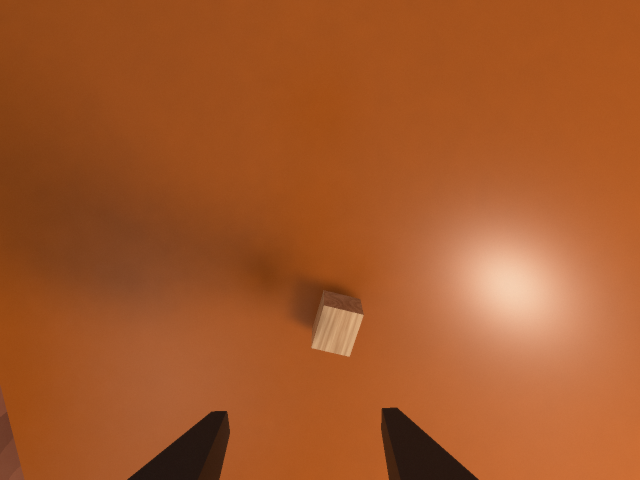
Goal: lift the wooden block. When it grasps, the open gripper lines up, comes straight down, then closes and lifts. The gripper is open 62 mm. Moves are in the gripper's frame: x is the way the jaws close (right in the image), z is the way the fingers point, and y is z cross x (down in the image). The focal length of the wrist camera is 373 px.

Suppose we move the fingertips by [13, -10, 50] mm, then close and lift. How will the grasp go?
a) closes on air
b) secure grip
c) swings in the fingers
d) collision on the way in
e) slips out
b

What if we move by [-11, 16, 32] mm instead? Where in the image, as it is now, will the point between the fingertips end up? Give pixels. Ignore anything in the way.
[287, 397]

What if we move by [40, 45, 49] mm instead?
[382, 415]
